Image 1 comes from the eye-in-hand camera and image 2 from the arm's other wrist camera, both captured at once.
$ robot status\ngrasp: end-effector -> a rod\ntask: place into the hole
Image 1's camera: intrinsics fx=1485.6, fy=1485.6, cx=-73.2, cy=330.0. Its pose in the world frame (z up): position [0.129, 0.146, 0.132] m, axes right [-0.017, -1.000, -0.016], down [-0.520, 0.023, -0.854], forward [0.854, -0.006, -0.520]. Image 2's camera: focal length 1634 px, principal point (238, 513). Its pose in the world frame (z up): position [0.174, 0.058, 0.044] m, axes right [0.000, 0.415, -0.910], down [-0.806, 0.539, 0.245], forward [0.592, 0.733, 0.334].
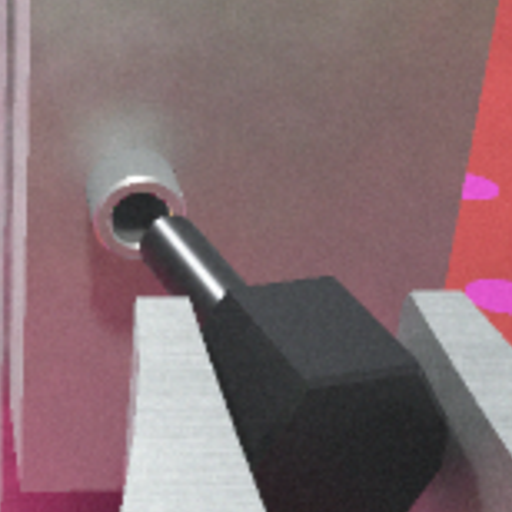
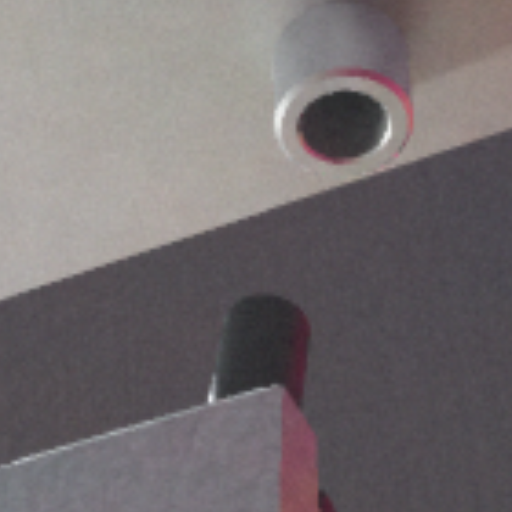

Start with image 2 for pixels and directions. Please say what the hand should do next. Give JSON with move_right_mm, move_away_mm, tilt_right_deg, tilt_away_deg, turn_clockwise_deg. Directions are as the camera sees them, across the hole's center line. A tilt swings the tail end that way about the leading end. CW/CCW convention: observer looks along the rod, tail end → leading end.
{"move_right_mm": 5.2, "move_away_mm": -2.2, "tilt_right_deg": 6, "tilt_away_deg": 10, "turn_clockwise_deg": 0}
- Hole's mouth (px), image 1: (140, 220)
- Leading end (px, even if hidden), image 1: (166, 240)
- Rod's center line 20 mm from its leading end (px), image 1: (262, 356)
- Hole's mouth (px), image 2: (344, 127)
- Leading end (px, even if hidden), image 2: (267, 324)
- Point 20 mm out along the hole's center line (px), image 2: (357, 361)
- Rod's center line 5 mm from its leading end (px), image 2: (259, 376)
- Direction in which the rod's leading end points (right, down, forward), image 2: [0.11, -0.69, 0.72]
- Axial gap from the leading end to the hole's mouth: 14.9 mm
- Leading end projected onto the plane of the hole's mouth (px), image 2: (265, 157)
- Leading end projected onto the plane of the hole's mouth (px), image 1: (142, 166)
